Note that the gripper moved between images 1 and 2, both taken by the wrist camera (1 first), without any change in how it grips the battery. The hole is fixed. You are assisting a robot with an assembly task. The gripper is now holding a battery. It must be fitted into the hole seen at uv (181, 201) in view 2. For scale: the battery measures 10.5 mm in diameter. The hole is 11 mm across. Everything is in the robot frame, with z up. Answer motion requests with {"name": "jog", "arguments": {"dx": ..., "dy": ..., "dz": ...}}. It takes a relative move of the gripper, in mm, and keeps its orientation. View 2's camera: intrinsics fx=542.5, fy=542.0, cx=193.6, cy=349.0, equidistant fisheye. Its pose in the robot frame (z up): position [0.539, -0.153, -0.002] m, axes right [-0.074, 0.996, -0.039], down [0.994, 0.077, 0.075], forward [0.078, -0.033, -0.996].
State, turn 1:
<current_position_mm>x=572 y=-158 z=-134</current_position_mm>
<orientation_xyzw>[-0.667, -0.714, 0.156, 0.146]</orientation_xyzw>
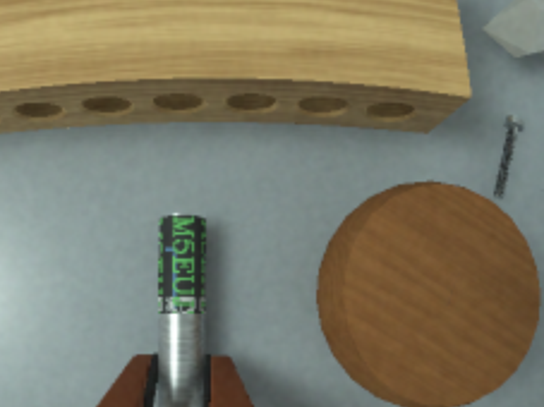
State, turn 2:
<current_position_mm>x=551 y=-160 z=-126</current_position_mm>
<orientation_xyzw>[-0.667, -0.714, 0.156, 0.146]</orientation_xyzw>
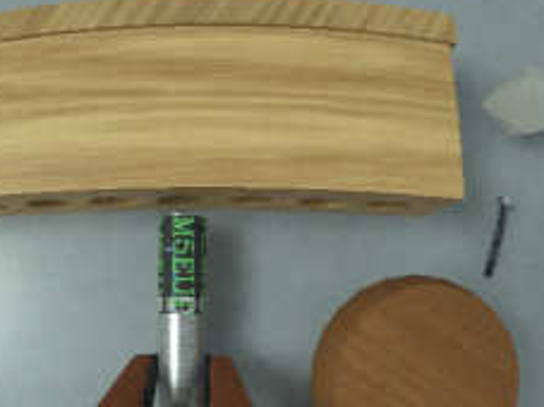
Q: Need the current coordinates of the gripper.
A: x=551 y=-160 z=-126
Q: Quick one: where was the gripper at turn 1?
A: x=572 y=-158 z=-134
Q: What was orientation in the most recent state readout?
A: [-0.667, -0.714, 0.156, 0.146]
